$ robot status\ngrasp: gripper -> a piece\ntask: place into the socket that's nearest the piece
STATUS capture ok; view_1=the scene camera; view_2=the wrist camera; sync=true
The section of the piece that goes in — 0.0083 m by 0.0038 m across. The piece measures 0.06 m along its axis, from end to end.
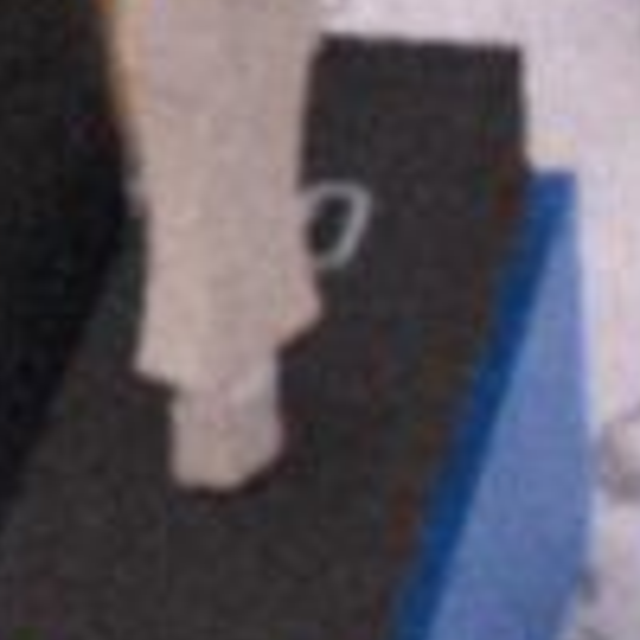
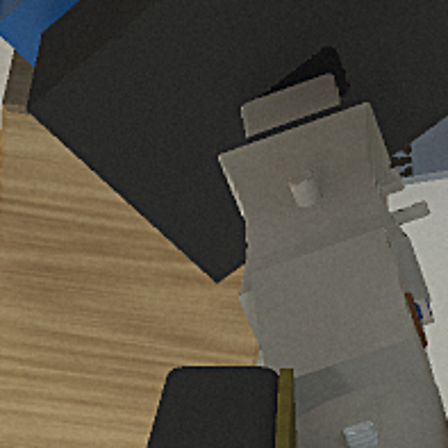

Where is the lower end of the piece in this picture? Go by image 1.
(233, 462)
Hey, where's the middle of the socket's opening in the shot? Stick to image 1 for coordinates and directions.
(239, 457)
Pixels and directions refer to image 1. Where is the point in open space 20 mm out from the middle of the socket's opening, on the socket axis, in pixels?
(219, 218)
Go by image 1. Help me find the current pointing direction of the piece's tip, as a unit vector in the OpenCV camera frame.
[-0.05, 0.90, 0.44]
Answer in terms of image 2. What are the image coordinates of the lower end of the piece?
(293, 106)
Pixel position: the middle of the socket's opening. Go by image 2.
(306, 92)
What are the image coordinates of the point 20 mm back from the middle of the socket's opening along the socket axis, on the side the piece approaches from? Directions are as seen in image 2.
(307, 226)
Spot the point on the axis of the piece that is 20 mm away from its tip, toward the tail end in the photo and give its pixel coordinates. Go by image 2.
(319, 224)
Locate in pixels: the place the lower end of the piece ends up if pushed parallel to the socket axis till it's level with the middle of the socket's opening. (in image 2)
(293, 102)
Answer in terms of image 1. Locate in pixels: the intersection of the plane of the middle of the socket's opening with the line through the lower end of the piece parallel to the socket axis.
(234, 470)
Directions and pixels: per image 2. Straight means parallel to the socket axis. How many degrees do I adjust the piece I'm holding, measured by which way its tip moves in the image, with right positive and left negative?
6°
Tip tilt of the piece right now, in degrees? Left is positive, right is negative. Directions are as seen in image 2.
+6°
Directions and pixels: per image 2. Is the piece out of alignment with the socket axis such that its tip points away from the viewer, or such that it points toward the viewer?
away
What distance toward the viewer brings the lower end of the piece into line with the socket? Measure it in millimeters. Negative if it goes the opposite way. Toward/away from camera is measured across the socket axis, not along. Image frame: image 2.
1
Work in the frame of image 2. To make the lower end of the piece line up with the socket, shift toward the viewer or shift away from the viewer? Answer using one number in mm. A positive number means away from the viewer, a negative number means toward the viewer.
-1
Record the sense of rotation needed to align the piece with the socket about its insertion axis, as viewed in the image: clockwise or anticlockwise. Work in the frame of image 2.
anticlockwise
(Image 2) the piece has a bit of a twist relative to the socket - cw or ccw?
cw
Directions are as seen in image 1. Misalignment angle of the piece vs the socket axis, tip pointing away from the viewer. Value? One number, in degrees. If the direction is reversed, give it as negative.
-7
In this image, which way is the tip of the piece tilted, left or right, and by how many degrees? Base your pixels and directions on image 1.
Left, 3 degrees
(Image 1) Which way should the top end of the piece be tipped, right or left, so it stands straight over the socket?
It should be tipped left.
